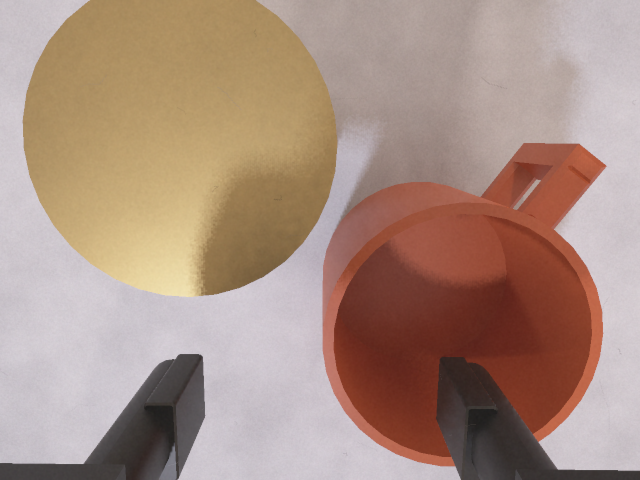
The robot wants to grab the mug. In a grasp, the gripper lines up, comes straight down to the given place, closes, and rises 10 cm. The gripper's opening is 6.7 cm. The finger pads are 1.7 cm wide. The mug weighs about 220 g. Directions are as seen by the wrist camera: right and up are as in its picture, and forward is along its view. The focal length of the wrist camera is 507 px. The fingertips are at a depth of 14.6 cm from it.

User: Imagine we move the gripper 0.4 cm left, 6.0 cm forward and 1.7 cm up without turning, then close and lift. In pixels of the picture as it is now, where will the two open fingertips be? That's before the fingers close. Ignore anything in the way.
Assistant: [229, 300] and [394, 302]

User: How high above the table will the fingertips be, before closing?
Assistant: 3.2 cm

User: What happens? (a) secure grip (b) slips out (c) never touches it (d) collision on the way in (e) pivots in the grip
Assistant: a

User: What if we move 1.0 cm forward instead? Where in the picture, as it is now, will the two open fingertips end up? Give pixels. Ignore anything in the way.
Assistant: [212, 378] and [429, 380]

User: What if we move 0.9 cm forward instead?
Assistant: [211, 377] and [430, 380]

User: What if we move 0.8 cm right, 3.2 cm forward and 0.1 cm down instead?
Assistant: [247, 363] and [438, 365]

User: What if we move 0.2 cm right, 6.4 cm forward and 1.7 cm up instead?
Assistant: [244, 301] and [406, 303]

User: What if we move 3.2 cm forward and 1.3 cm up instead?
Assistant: [225, 322] and [416, 324]

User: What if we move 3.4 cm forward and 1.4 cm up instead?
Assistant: [226, 320] and [415, 322]

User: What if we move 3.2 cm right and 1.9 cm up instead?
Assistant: [315, 320] and [548, 323]

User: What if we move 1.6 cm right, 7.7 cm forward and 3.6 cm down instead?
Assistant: [280, 418] and [433, 420]
